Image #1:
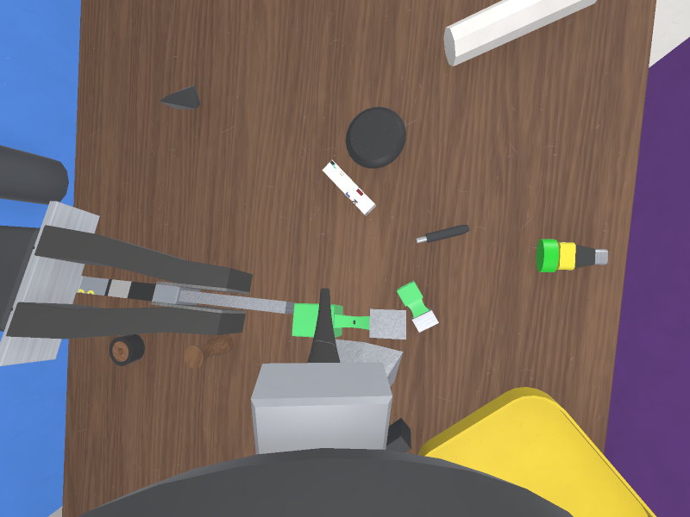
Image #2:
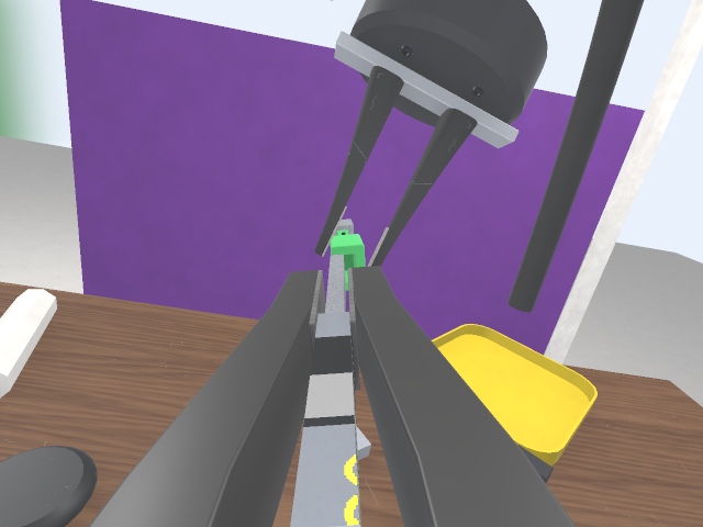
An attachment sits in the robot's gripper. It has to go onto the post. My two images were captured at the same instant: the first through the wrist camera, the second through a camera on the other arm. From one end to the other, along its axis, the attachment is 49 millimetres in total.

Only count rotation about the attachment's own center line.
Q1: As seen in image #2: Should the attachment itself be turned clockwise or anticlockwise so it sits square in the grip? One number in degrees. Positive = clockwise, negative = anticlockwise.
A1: 30
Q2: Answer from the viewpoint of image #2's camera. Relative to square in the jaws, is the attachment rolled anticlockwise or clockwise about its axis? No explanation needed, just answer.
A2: anticlockwise
